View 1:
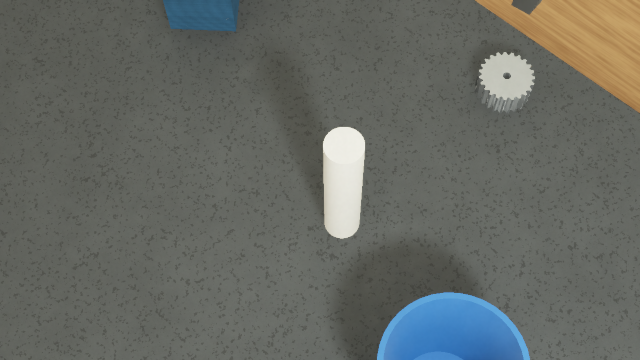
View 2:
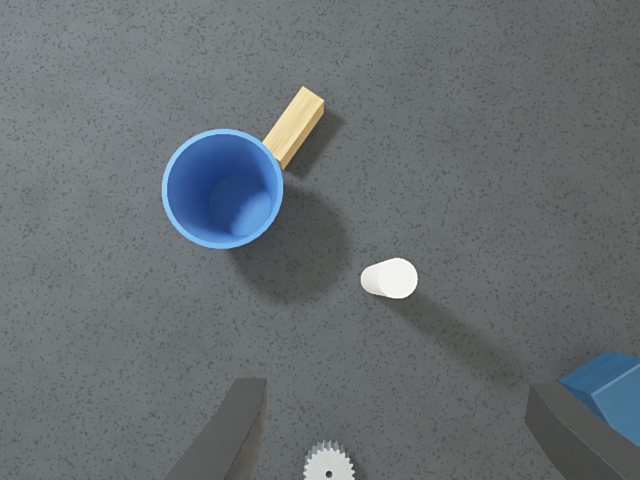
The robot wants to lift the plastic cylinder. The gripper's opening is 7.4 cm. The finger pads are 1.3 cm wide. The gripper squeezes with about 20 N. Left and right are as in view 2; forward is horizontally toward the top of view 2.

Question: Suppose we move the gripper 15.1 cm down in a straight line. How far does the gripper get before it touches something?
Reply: All the way
